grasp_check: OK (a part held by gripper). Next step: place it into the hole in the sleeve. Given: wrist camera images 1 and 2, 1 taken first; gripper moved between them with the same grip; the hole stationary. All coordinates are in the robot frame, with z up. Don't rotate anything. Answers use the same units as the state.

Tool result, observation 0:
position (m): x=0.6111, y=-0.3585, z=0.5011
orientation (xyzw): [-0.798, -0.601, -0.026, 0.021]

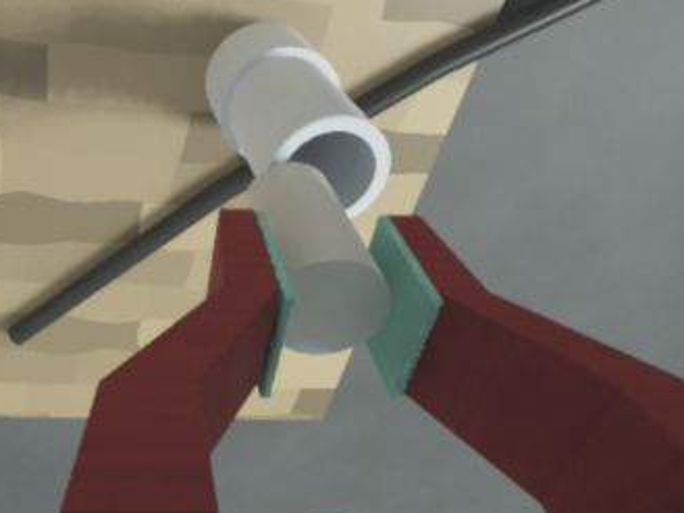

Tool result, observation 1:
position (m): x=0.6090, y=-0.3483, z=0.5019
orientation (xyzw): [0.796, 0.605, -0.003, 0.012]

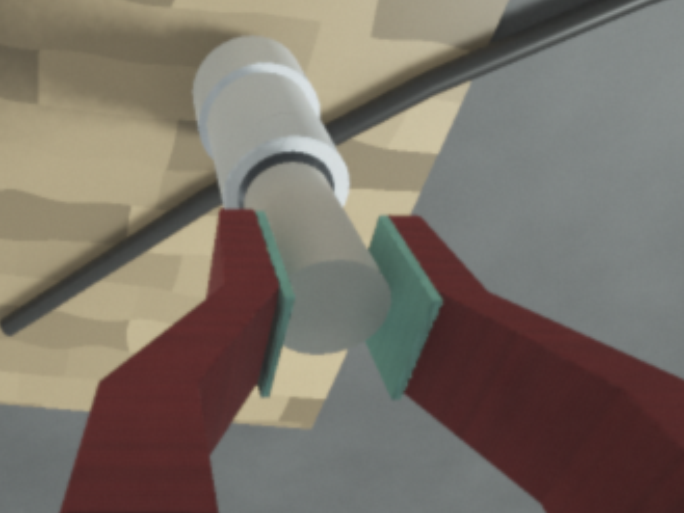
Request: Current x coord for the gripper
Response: 0.6090
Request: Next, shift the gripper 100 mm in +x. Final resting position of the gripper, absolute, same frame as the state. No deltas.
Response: x=0.7090, y=-0.3483, z=0.5019
